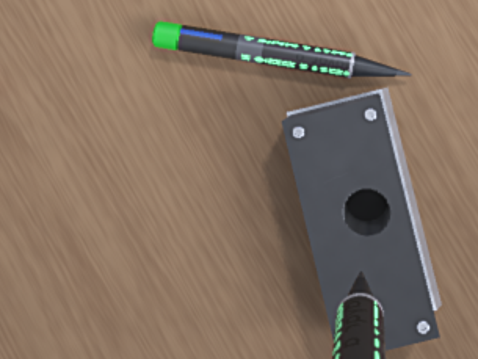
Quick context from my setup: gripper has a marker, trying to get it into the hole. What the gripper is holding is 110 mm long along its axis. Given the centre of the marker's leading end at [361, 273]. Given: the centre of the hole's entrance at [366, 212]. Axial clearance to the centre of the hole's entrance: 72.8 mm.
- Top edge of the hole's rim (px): [366, 188]
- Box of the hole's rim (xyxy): [343, 189, 389, 235]
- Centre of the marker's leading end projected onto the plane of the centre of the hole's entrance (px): [363, 211]
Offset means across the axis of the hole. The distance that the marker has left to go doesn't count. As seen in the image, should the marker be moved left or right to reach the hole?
Right
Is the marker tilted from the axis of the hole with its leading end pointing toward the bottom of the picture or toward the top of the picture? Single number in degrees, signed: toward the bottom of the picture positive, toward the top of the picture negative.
-4
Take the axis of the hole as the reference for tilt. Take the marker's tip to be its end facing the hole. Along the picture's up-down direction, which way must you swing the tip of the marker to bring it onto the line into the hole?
Downward
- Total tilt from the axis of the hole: 4°
